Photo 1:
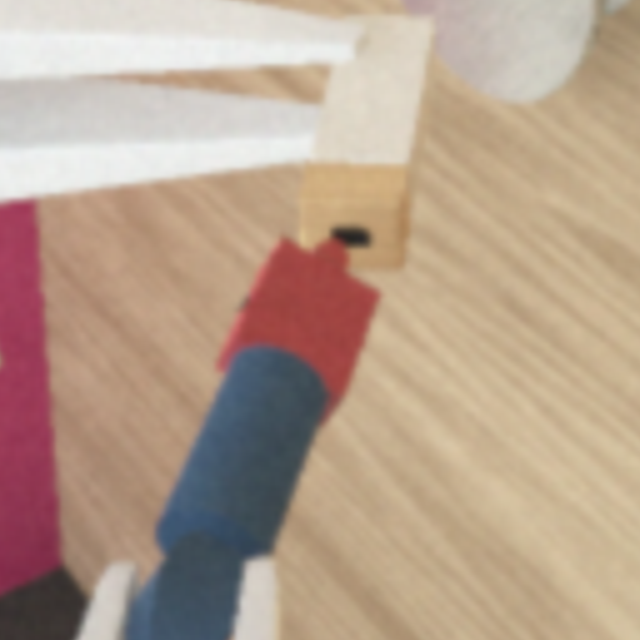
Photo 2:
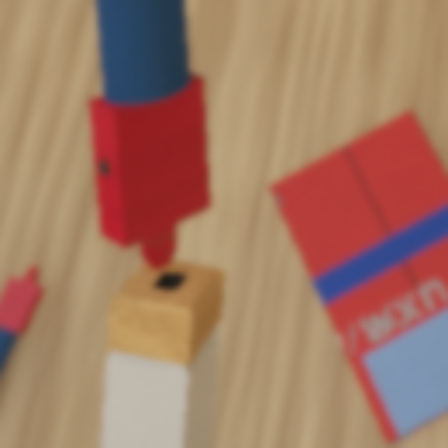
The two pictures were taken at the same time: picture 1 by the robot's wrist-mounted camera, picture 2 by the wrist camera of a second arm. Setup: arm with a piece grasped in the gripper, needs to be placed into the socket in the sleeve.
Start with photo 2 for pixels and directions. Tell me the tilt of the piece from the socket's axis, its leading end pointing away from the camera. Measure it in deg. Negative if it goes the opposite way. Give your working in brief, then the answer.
If it were straight, the piece would be seen about 62° from end-on
It's seen about 59° from end-on
Its tail end leans 62 - 59 = 3° towards the camera, so its leading end points away from the camera
Final answer: +3
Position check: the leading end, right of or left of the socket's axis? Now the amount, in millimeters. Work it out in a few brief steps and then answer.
Leading end at [160, 265], socket at [170, 281]
Gap along the axis ≈ 2.3 mm
Pushed straight in, it lands at [158, 285]
Its miss has a component of 10.9 px left
Scale that way ≈ 9.8 px/mm
Offset = 10.9 / 9.8 = 1.1 mm
Final answer: left, 1.1 mm
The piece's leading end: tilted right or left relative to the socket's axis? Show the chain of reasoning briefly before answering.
Leading end at [160, 265]
20 mm back along its center line: [147, 85]
If it were straight, that would be at [172, 81]
The difference has a component of 24.7 px left
At about 10.28 px/mm, that's 24.7 / 10.28 = 2.4 mm
Its tail end leans asin(2.4 / 20) = 7° that way, so its leading end points right
Final answer: right
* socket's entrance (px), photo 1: [350, 237]
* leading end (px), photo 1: [335, 246]
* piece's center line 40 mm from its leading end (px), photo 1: [205, 562]
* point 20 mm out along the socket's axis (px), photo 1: [318, 390]
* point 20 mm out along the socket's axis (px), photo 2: [182, 100]
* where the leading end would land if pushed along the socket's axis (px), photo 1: [338, 231]
